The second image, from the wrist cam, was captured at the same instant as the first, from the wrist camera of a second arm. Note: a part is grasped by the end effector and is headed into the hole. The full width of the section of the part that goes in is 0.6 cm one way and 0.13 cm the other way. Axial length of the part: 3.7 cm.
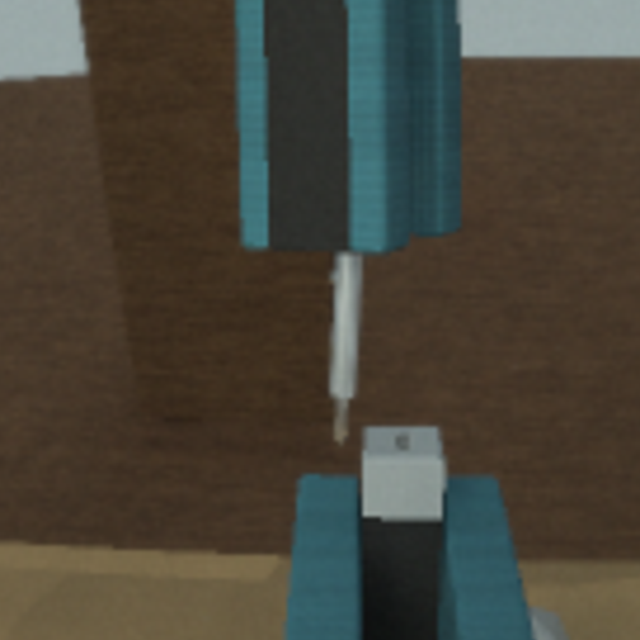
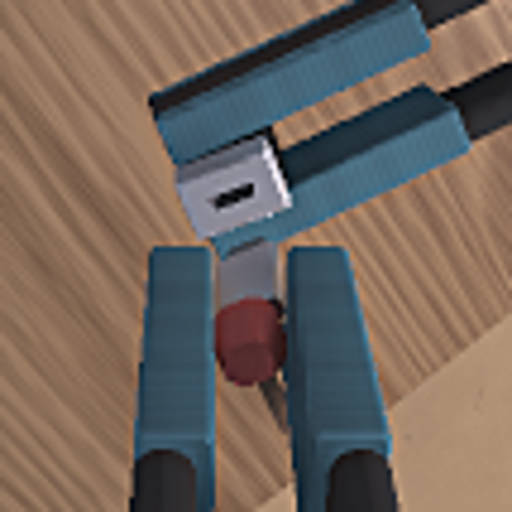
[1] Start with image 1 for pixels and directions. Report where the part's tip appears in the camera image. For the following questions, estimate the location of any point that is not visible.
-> [339, 437]
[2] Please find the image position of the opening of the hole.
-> [403, 441]
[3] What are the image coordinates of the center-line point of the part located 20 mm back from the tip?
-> [349, 267]
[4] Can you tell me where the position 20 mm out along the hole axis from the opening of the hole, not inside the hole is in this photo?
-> [407, 270]
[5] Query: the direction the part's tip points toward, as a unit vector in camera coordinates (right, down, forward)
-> [-0.06, 0.98, 0.20]
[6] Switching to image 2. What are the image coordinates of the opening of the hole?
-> [232, 197]
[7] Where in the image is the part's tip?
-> [246, 245]
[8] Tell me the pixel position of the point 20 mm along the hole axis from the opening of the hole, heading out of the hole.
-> [233, 256]
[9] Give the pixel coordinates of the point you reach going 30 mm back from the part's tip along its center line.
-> [249, 337]
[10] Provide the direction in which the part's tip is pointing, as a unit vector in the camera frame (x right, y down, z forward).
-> [0.03, -0.26, 0.97]
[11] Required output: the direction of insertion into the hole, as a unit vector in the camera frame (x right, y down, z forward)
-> [0.01, -0.30, 0.95]
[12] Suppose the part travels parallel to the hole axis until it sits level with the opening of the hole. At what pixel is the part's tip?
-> [246, 244]
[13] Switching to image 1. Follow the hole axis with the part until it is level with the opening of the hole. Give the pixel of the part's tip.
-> [339, 438]
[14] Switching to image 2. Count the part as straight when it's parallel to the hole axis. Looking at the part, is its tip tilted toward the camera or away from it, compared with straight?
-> away
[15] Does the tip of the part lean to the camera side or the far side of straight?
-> It leans to the far side, by 2.3°.
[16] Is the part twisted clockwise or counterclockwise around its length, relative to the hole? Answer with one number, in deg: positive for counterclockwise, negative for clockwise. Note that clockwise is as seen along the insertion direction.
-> 1.7
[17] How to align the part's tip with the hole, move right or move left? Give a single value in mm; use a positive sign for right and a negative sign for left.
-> -1.8
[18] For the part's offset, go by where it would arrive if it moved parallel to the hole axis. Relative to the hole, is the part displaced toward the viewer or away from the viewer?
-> Away from the viewer
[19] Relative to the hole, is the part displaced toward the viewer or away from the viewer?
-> Away from the viewer
